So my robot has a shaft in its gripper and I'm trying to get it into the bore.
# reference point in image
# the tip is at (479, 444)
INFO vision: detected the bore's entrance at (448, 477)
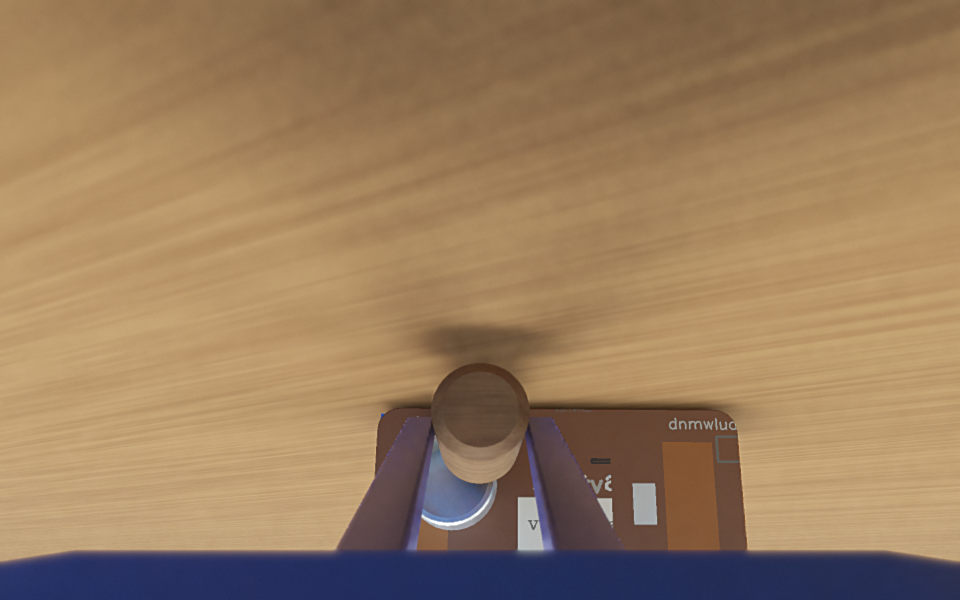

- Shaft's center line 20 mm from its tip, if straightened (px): (474, 424)
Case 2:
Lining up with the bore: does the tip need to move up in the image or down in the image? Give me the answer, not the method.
Down
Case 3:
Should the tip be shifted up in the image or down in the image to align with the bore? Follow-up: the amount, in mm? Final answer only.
6 mm down
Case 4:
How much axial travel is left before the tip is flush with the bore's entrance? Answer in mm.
Can't tell exactly from nearly end-on: roughly 0 to 20 mm. A side view would help.
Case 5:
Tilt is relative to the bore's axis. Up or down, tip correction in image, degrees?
Down 3°
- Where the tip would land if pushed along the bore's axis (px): (480, 447)
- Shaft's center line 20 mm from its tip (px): (479, 429)
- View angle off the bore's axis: 10°
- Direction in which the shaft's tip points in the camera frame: [-0.01, 0.30, 0.95]
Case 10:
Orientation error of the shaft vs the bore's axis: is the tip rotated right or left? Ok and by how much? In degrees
3° left
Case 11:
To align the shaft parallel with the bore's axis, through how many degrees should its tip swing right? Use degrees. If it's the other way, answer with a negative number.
3
